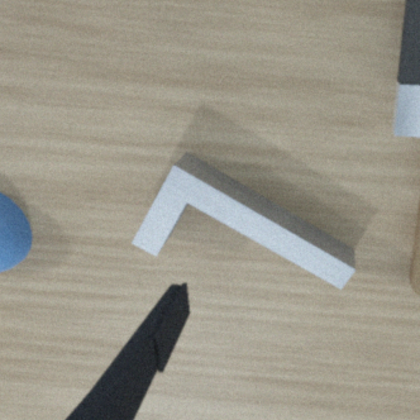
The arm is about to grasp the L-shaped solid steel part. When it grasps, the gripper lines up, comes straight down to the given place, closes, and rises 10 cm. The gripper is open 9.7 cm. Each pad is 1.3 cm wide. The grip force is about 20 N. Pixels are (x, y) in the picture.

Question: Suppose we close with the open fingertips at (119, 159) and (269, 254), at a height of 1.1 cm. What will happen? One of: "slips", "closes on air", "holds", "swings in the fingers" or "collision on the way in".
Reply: holds
